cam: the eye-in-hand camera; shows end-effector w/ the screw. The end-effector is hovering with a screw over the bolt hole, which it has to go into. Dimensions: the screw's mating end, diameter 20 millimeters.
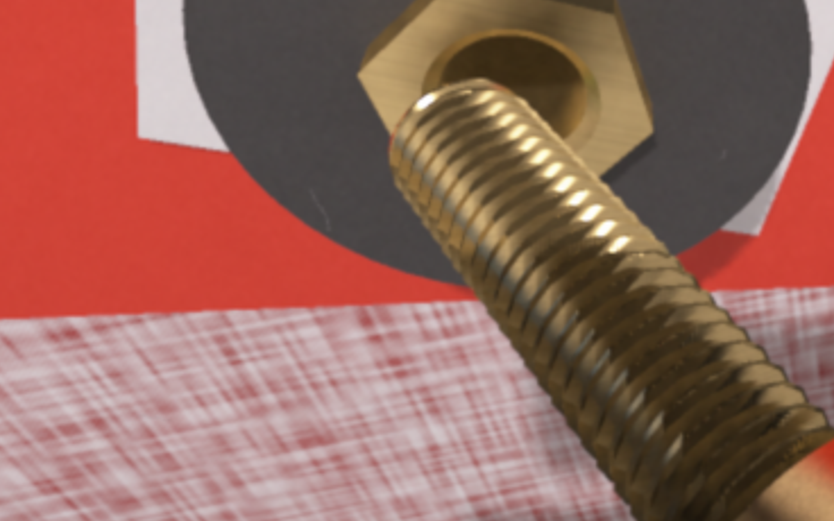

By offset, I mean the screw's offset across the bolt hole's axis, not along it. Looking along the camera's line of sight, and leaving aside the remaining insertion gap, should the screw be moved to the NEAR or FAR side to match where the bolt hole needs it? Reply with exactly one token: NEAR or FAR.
NEAR
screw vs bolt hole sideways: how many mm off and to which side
6.1 mm, left
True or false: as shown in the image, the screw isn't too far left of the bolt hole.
False
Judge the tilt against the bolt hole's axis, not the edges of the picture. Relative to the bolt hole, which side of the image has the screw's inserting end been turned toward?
Left
